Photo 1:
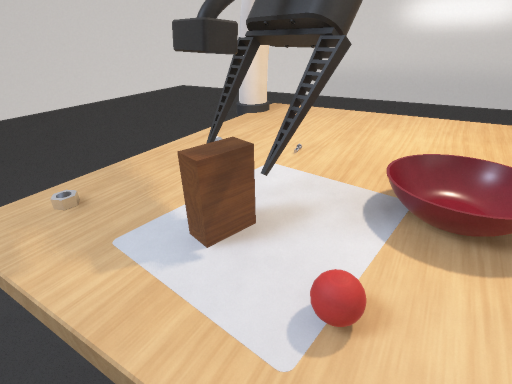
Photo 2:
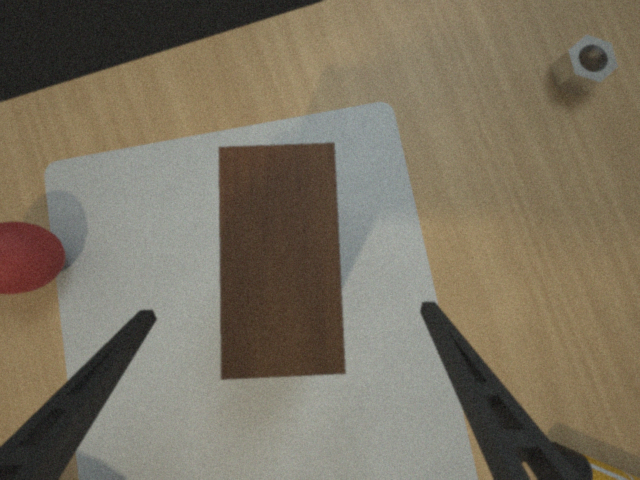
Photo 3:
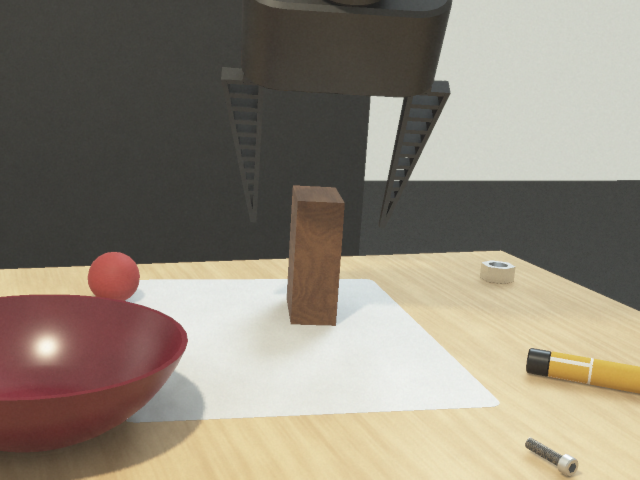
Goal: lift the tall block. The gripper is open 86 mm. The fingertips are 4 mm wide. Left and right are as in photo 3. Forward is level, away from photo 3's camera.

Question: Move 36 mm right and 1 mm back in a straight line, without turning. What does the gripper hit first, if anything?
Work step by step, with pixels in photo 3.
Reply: Path of the gripper's tip: (318, 223) to (368, 226)
Height above the table: 71 mm to 71 mm
After 28 mm, a finger hits the tall block at (296, 220).
Answer: The tall block
